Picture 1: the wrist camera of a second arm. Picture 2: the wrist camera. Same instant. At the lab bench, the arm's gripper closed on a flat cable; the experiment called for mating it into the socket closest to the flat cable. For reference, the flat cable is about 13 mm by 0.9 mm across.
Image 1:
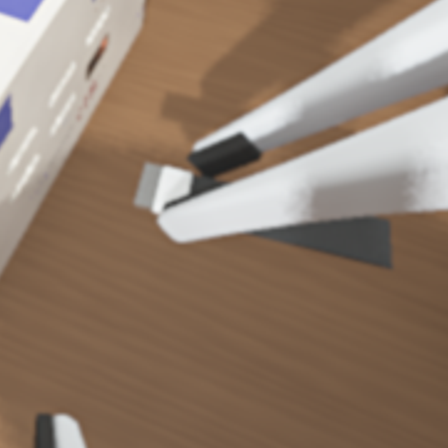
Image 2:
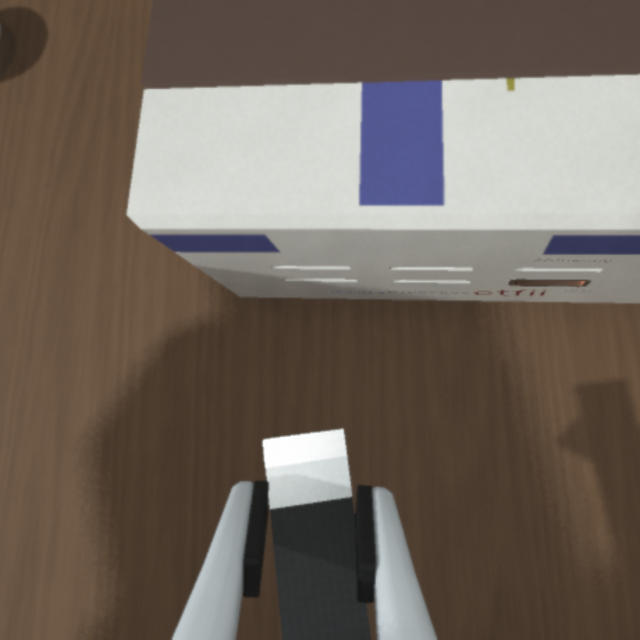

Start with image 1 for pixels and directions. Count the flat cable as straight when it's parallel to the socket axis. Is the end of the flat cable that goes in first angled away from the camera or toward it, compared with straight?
toward
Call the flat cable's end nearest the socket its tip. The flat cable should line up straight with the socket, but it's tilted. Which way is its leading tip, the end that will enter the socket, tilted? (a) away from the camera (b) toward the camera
b
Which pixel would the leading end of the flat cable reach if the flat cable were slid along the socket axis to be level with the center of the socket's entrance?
(23, 138)
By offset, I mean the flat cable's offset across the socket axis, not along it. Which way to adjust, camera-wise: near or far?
Far.
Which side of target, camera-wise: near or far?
Near.
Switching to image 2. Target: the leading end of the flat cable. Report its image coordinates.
(303, 434)
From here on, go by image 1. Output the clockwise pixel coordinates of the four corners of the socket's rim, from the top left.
(35, 124), (35, 129), (8, 174), (8, 169)
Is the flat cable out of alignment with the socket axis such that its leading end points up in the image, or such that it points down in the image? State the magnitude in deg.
8° down
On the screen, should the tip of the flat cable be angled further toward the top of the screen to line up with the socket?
Yes
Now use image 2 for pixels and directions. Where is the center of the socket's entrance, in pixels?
(310, 267)
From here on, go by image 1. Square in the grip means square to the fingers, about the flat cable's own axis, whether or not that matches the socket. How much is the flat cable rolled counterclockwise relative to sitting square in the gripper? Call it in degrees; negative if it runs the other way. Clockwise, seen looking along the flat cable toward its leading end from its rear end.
-4
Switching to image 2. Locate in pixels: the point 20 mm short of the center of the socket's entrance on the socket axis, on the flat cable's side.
(304, 384)
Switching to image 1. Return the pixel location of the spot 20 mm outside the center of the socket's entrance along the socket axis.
(103, 181)
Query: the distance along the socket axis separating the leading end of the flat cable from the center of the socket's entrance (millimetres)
28.0
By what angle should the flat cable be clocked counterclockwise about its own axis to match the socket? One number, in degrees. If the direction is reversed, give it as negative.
13
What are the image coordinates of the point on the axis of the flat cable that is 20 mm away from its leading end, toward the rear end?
(236, 207)
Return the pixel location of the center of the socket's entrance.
(22, 149)
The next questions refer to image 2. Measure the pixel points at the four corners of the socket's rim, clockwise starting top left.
(271, 266), (347, 266), (349, 268), (273, 268)
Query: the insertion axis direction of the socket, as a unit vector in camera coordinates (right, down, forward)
[0.04, -0.93, 0.36]
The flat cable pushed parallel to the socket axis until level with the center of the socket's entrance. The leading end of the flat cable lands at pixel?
(311, 263)
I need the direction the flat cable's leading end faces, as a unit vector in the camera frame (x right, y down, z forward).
[-0.13, -0.91, 0.38]
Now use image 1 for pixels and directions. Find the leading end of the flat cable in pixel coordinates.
(139, 184)
